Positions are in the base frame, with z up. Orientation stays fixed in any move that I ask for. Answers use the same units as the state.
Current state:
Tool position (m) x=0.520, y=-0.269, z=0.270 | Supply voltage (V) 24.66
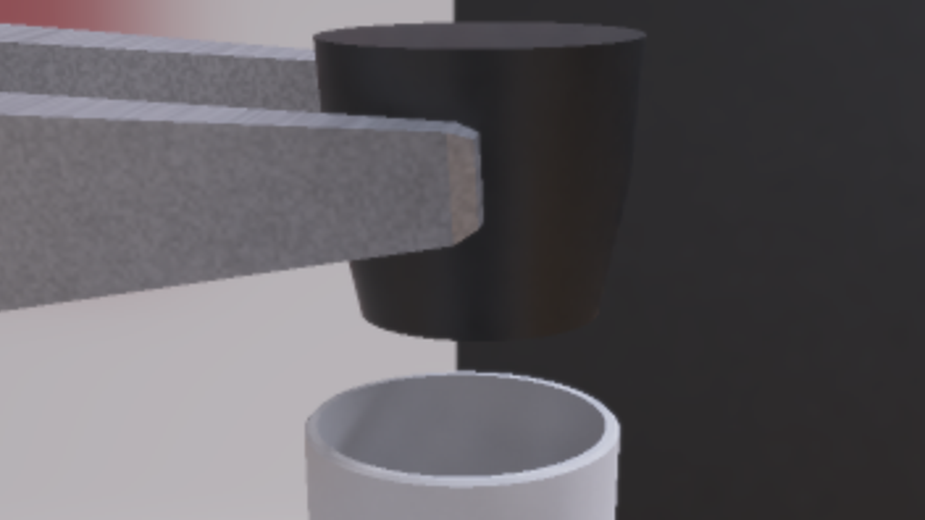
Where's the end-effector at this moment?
x=0.520, y=-0.269, z=0.270
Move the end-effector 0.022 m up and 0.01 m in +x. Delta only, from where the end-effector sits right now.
x=0.010, y=0.000, z=0.022
